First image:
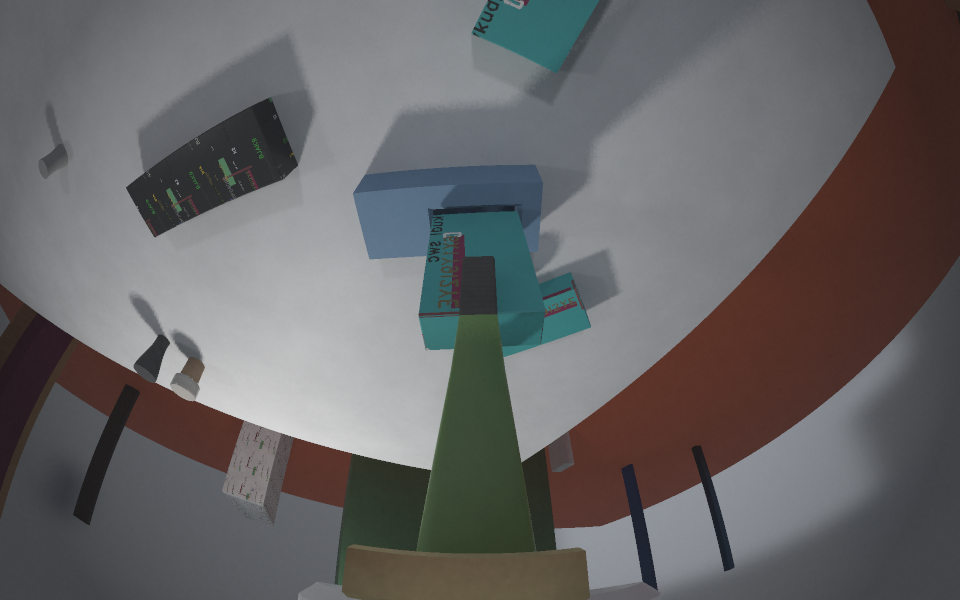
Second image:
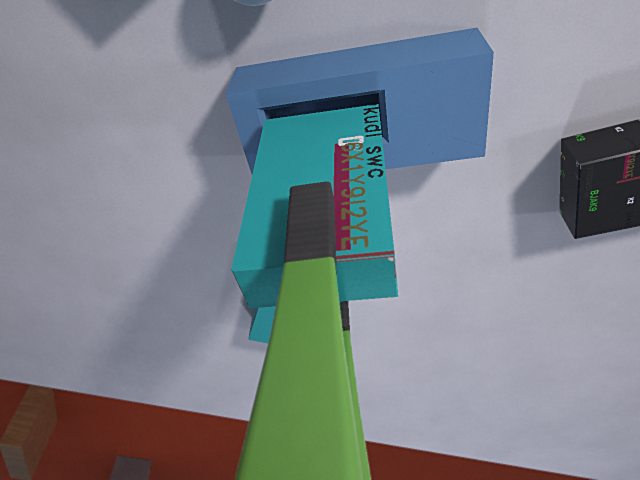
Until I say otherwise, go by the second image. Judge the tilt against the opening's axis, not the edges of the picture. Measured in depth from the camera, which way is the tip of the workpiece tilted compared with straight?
Toward the camera
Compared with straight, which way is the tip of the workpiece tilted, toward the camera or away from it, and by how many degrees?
Toward the camera, 2°
